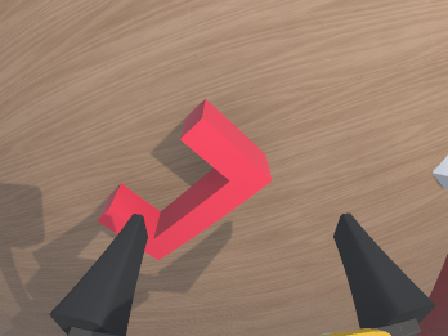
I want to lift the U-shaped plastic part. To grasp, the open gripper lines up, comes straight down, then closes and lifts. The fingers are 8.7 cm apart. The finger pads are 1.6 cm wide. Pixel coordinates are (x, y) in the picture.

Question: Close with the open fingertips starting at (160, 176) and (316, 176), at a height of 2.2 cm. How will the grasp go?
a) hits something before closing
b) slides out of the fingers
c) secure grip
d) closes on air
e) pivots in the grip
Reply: c
